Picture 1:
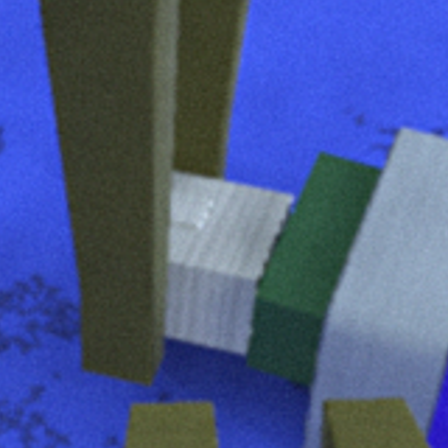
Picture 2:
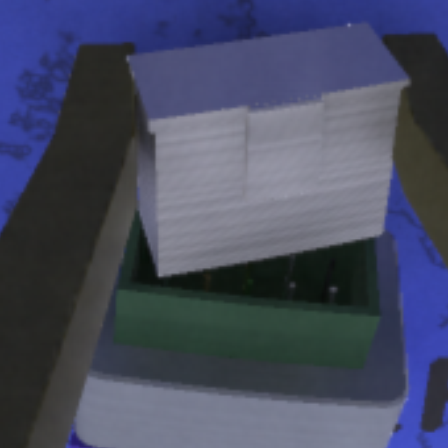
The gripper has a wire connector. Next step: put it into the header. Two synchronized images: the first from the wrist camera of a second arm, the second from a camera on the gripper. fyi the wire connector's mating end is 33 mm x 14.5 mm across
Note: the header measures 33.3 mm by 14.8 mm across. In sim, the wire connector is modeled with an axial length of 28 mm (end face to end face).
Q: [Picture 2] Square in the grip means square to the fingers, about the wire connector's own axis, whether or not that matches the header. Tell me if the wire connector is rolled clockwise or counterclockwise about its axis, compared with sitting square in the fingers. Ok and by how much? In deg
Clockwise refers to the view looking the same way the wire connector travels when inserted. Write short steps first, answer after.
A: Across its leading end, its midline runs from (148, 243) to (364, 205)
Square in the fingers, that would run from (146, 228) to (370, 219)
So it's rolled about 11° counterclockwise
=> Counterclockwise, 11 degrees
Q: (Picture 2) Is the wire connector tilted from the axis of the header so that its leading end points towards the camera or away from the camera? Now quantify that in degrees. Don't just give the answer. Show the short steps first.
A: If it were straight, the wire connector would be seen about 46° from end-on
It's seen about 48° from end-on
Its back end leans 48 - 46 = 2° away from the camera, so its leading end points towards the camera
=> Towards, 2 degrees
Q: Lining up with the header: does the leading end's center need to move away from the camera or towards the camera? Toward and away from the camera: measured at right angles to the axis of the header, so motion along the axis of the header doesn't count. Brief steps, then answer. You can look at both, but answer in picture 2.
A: Picture 2: leading end at (259, 225), header at (252, 259)
Picture 1: leading end at (271, 271), header at (283, 255)
Let g be the gap along the axis, d the offset away from picture 2's camera, and s the offset to the right in picture 2
s ≈ 0.1 mm
In picture 2 it looks 5.2 mm out along the axis: 0.7 g + 0.71 d = 5.2
In picture 1 it looks 1.1 mm out along the axis: 0.99 g - 0.11 d - 0.08 s = 1.1
Solving: g = 1.7 mm, d = 5.6 mm
=> Towards
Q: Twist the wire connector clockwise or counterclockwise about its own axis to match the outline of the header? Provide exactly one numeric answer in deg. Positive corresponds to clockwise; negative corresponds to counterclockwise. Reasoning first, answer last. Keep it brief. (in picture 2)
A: Across its leading end, its midline runs from (148, 243) to (364, 205)
Matched to the header, that would run from (146, 219) to (371, 228)
So it's rolled about 18° counterclockwise
=> +18
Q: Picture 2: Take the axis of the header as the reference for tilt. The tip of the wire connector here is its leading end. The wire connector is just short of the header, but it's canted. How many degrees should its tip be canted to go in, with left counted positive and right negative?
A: +5°
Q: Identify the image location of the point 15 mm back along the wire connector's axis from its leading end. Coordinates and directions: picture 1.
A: (189, 253)
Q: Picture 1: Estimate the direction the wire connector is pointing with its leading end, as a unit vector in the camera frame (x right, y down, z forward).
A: [0.96, 0.20, -0.22]
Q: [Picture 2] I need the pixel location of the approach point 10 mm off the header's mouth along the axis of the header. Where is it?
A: (261, 209)
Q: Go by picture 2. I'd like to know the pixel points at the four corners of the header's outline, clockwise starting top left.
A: (143, 211), (364, 234), (369, 307), (129, 282)
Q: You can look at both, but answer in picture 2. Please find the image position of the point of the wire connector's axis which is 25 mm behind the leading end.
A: (266, 86)
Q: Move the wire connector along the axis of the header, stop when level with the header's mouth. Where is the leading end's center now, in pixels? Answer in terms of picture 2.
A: (257, 233)
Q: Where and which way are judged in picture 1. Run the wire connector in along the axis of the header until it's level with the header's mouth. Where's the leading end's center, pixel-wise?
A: (281, 274)
